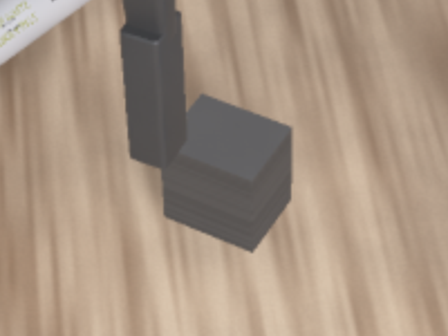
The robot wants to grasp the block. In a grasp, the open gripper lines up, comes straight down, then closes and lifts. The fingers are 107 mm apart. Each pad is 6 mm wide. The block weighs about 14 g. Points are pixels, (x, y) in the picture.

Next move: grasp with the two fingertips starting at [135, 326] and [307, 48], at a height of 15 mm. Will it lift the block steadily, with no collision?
Yes.
